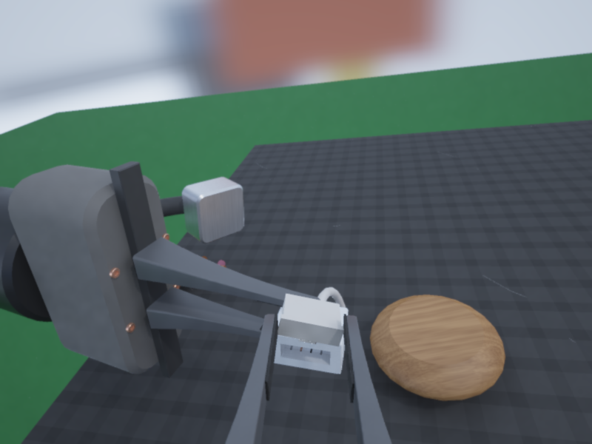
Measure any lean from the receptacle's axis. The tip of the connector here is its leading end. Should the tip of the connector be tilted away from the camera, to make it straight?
No
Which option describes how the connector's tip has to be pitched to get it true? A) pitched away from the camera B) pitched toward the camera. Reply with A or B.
B
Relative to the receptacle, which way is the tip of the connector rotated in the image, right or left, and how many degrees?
Left, 10 degrees
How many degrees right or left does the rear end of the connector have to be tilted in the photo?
10° left.
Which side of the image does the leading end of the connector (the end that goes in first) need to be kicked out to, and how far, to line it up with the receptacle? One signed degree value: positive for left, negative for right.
-10°
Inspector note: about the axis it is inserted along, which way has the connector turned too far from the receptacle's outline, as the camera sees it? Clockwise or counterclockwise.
clockwise
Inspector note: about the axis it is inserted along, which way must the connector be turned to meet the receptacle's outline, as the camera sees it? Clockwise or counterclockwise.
counterclockwise
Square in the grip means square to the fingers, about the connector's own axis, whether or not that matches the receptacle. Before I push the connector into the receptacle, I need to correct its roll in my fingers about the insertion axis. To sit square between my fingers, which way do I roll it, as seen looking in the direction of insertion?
Counterclockwise
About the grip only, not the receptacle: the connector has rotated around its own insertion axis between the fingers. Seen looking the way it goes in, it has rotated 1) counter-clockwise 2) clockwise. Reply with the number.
2
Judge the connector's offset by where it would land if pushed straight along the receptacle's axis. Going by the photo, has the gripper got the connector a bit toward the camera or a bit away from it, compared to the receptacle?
A bit toward the camera, 27.1 mm.
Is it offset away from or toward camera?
Toward
